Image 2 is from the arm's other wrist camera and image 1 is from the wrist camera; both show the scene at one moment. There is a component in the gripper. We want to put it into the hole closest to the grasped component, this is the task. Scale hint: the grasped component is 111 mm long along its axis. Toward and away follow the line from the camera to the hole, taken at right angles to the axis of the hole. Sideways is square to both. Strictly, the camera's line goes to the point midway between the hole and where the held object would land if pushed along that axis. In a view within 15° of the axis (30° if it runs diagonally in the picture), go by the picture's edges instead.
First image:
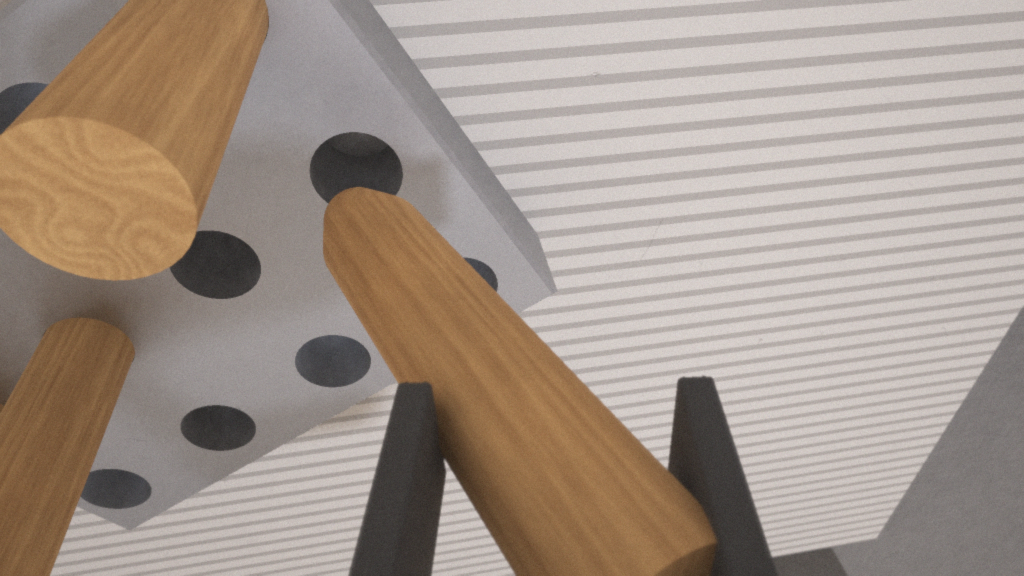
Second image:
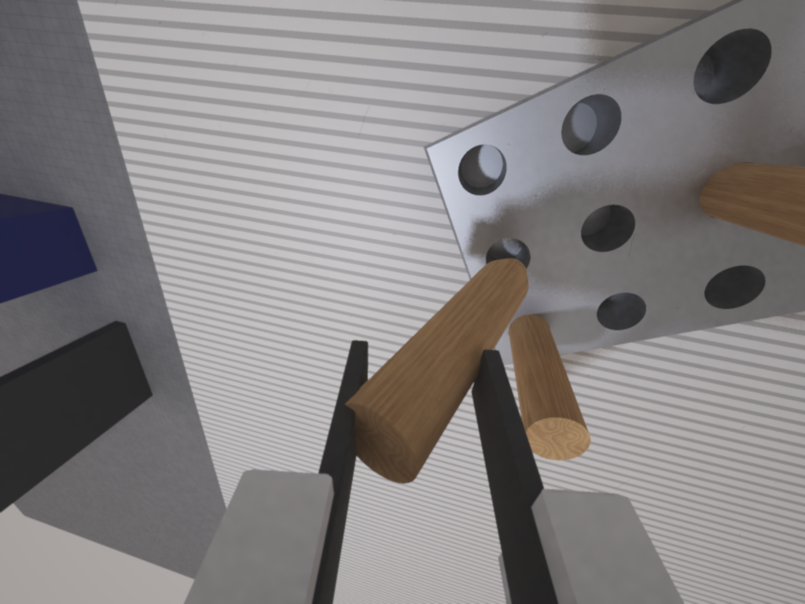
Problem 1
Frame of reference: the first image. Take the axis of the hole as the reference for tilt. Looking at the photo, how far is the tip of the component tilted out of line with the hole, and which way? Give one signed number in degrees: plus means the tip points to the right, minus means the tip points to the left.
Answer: -18°
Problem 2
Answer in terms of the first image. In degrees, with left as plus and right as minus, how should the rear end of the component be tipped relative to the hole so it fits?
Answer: +18°
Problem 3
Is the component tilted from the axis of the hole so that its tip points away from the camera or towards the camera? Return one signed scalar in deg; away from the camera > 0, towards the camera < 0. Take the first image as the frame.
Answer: 9
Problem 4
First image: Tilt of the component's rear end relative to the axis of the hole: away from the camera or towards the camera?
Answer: towards
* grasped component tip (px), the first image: (356, 217)
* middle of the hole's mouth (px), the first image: (356, 174)
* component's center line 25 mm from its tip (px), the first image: (393, 266)
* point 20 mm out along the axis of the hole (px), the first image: (355, 215)
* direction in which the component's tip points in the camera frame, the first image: [-0.49, -0.48, 0.73]
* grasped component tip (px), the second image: (510, 272)
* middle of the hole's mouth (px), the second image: (507, 259)
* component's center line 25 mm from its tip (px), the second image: (494, 293)
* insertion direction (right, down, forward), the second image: [0.22, -0.45, 0.87]
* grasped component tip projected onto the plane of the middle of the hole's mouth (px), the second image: (507, 259)
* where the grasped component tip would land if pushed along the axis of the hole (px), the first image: (357, 173)
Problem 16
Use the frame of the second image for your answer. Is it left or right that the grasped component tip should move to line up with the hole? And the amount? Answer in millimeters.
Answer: 0 mm
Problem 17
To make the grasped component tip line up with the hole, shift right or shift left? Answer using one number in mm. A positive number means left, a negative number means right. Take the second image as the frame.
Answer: 0
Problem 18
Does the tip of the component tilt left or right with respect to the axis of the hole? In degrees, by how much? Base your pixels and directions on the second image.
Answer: 20 degrees right
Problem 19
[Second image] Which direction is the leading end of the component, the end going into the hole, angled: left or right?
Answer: right
